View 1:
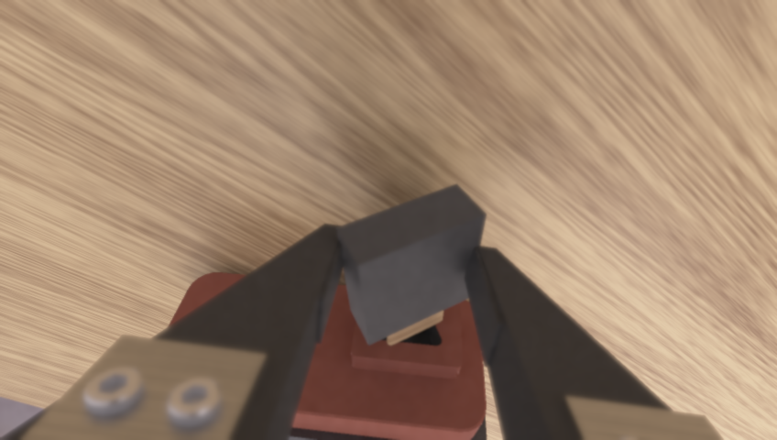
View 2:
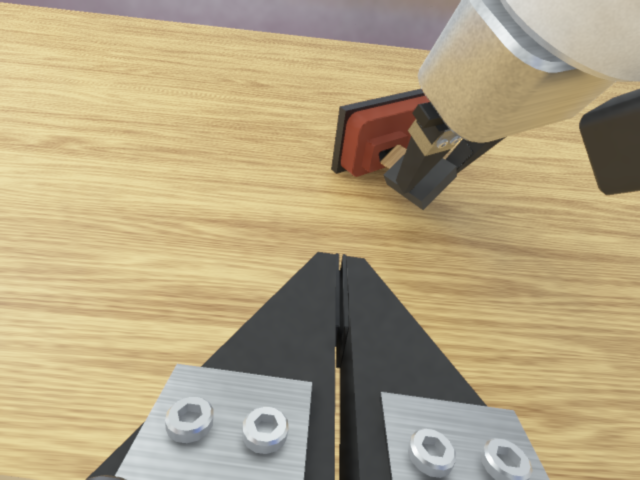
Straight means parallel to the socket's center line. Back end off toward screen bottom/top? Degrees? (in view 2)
Toward screen top, 2°
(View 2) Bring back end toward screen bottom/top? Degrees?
Toward screen bottom, 2°
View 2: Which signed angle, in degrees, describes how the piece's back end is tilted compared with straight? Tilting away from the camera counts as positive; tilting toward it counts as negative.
+4°
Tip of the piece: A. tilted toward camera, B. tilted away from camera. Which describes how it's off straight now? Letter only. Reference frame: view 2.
A
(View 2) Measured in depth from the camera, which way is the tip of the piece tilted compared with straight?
Toward the camera
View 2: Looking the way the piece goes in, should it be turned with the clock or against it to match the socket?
With it
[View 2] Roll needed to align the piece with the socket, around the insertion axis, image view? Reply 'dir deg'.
cw 32
